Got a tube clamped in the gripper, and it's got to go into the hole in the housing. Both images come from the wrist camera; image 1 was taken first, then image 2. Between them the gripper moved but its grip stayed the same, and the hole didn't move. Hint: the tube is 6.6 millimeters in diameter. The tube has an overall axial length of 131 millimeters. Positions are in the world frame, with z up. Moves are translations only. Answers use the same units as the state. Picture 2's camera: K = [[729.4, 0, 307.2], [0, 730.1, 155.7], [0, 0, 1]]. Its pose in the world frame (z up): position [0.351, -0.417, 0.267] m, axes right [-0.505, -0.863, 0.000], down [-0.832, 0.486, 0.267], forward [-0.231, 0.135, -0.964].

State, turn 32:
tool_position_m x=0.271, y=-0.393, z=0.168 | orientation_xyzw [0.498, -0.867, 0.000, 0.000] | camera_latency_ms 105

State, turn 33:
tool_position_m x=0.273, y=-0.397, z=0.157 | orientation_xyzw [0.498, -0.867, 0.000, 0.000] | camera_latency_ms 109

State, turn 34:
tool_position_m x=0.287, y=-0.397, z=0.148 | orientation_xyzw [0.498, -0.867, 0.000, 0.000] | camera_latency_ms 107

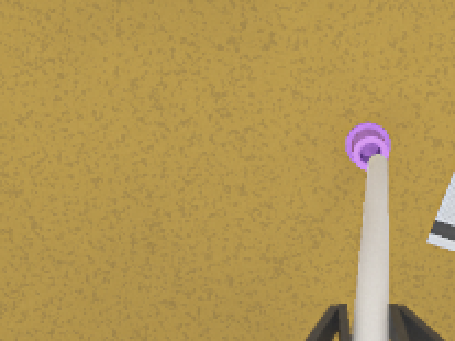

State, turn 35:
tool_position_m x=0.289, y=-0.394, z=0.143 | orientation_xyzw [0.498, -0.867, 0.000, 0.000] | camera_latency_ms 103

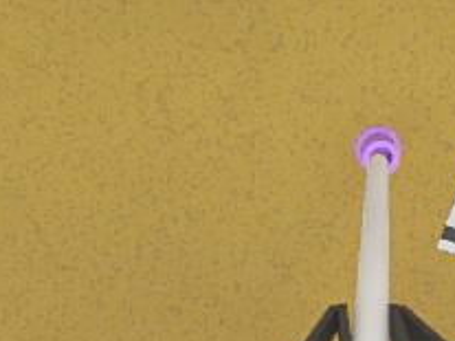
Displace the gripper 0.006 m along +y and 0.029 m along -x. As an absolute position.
x=0.260, y=-0.388, z=0.143
